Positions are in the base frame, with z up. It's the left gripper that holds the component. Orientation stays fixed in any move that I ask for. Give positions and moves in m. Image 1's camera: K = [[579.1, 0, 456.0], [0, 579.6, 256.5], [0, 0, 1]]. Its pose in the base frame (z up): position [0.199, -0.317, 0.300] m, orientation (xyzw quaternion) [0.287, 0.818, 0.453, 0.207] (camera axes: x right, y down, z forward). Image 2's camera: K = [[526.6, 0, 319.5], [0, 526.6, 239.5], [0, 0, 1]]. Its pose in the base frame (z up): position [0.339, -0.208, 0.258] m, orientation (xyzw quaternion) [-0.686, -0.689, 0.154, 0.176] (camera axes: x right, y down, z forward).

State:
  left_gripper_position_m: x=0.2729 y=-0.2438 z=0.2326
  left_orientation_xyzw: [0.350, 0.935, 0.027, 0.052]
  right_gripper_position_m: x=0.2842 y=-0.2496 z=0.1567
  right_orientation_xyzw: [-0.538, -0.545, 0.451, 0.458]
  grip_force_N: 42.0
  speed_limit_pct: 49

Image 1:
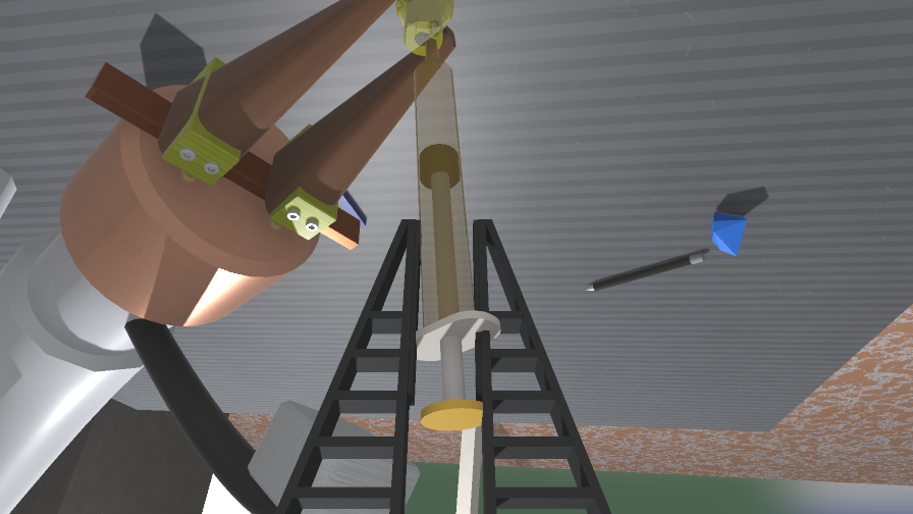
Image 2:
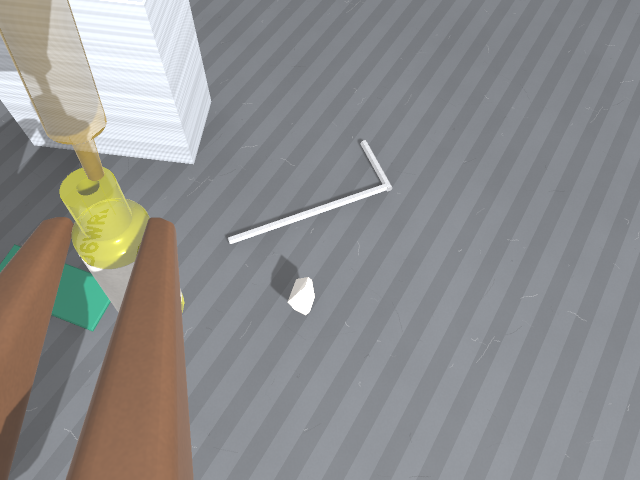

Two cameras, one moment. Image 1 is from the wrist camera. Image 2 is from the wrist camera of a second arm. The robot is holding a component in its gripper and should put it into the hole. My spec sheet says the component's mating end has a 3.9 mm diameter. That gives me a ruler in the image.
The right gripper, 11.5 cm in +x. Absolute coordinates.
x=0.3992 y=-0.2496 z=0.1567
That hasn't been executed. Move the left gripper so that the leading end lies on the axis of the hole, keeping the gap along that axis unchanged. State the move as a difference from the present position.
x=0.0016 y=-0.0017 z=0.0002
